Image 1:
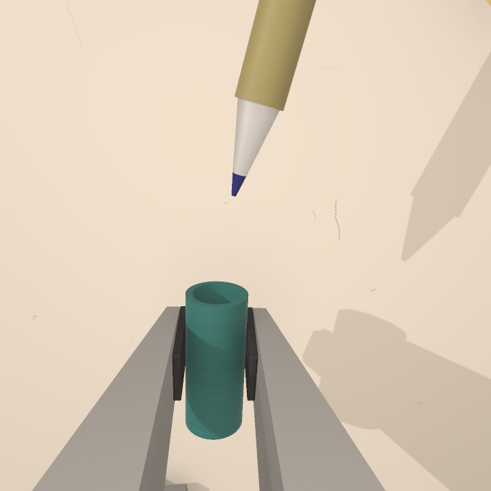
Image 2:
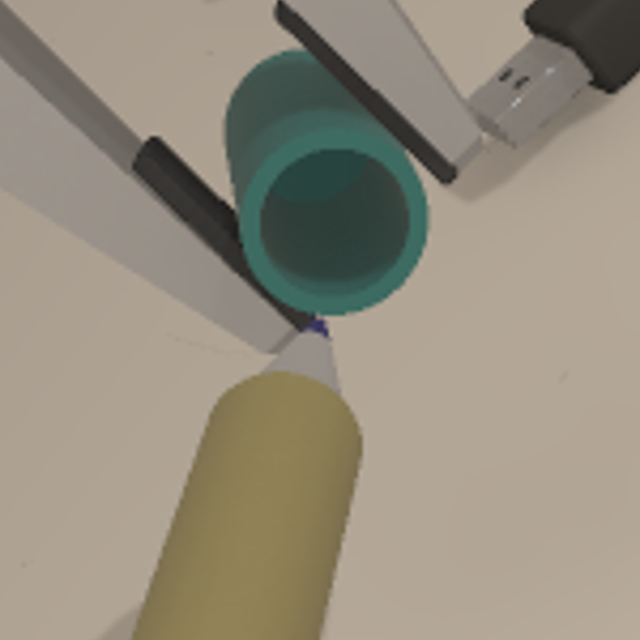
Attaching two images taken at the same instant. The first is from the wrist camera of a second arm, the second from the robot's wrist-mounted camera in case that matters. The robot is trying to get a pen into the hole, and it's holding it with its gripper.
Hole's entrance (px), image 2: (334, 223)
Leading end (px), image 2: (318, 323)
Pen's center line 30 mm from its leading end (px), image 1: (272, 53)
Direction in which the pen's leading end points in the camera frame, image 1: [-0.27, 0.91, 0.32]
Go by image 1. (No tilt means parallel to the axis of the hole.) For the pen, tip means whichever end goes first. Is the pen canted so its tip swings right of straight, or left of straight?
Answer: Left
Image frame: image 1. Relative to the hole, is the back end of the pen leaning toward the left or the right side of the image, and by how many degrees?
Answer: Toward the right side, 13.1 degrees
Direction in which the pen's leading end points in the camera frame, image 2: [0.18, -0.54, 0.83]
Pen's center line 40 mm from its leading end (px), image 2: (241, 589)
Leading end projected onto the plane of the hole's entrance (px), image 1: (230, 295)
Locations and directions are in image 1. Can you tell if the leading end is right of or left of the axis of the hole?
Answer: Right
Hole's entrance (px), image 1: (217, 293)
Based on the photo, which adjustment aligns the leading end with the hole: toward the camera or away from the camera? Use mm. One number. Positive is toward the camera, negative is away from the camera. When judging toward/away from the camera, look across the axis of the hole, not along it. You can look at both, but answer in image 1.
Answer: -1.0
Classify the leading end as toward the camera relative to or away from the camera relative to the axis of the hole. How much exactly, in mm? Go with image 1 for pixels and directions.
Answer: Toward, 1.0 mm
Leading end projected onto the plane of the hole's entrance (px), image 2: (297, 242)
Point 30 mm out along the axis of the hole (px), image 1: (220, 169)
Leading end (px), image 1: (233, 195)
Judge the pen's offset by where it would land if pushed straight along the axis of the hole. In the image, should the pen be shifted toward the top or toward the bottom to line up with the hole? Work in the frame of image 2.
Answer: Toward the top
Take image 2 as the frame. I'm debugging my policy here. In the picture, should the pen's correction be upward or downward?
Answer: Upward
